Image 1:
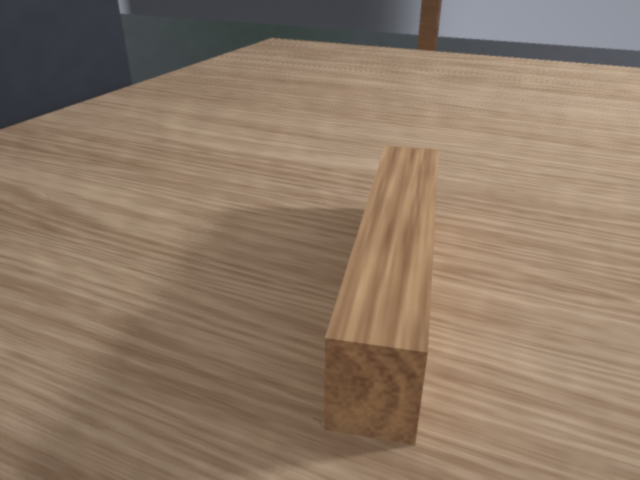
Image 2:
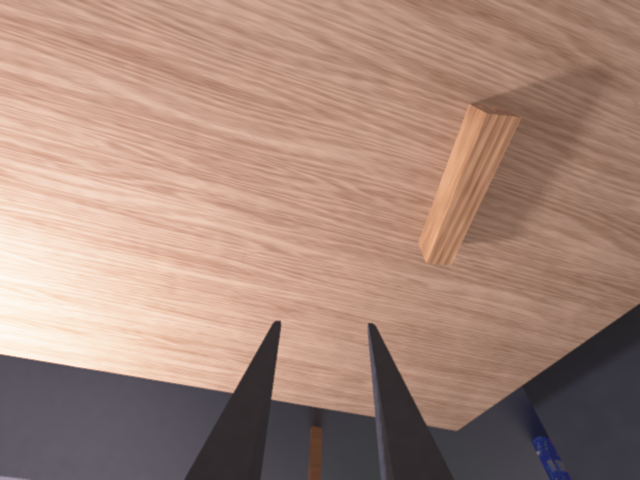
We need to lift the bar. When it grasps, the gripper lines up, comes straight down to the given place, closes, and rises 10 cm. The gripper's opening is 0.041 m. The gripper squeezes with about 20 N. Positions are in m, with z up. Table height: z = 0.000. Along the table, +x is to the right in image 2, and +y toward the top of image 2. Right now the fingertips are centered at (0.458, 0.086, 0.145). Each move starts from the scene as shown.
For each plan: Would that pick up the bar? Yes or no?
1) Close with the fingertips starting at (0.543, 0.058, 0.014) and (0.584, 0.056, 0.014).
Yes
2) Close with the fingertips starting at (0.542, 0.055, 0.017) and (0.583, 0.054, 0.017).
Yes
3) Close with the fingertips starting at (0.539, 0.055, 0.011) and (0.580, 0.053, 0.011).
Yes
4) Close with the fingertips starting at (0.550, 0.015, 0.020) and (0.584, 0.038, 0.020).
No
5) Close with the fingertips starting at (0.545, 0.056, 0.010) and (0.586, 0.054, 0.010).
Yes
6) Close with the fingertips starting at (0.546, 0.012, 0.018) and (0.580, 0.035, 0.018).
No
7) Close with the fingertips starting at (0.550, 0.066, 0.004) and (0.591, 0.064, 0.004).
Yes
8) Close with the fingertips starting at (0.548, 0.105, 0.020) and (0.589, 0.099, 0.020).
Yes
